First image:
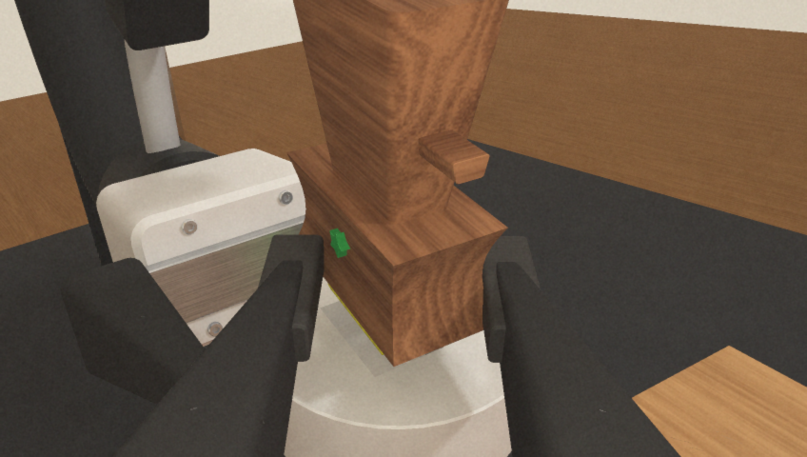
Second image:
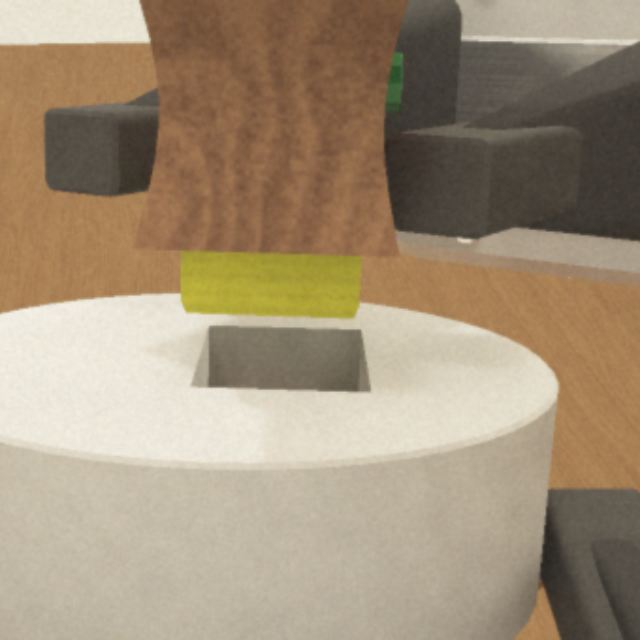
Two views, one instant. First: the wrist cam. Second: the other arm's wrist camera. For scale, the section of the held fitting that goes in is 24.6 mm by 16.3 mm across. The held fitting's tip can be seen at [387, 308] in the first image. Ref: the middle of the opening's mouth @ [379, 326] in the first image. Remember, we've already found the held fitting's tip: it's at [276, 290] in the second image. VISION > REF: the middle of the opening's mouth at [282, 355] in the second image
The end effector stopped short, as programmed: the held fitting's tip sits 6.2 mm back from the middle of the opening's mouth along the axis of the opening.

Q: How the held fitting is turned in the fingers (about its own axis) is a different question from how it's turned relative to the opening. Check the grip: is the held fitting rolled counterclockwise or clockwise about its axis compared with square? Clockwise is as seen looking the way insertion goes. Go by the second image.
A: counterclockwise
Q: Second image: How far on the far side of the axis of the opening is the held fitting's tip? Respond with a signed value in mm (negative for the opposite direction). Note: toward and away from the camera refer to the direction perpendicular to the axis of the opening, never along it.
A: 2.1
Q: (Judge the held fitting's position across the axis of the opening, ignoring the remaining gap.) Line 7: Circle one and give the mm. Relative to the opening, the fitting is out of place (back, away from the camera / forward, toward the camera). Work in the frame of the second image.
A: Back, away from the camera, 2.1 mm
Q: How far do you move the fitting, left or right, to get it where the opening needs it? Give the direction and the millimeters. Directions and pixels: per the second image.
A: 0.9 mm right
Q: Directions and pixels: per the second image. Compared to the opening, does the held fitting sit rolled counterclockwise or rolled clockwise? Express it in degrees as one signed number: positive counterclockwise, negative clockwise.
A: -2
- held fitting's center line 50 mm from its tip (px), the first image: [386, 81]
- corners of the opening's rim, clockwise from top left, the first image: [319, 307], [383, 284], [443, 347], [374, 377]
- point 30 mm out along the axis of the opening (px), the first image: [378, 209]
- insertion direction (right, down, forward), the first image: [-0.01, 0.84, 0.55]
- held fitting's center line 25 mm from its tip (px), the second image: [283, 29]
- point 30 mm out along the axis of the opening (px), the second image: [292, 44]
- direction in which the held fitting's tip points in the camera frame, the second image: [-0.01, 0.95, 0.32]
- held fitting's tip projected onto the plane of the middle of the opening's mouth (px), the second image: [274, 350]
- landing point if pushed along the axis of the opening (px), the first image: [388, 330]
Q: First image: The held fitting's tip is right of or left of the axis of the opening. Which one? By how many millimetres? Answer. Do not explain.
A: right, 1.8 mm
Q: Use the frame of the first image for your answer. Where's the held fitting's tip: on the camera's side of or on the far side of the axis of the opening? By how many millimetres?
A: camera's side, 1.3 mm
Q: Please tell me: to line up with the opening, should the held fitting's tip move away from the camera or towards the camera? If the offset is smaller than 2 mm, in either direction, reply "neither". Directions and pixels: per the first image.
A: neither
